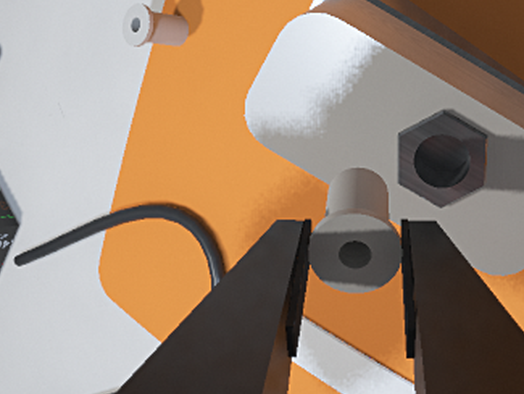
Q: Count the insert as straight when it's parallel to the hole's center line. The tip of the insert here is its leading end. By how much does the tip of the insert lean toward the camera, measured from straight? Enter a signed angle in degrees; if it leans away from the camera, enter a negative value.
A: 5°
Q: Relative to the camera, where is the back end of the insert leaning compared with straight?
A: Away from the camera
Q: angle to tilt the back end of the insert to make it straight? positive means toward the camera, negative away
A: +5°
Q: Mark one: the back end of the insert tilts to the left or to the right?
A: right
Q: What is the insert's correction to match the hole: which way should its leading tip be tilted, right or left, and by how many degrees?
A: Right, 7 degrees
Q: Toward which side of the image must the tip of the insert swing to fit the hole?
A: Right
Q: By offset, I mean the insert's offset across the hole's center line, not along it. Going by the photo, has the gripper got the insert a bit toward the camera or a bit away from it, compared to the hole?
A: A bit away from the camera, 5 mm.
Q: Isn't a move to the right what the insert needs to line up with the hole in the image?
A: Yes
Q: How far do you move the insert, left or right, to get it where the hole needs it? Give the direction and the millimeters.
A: 16 mm right
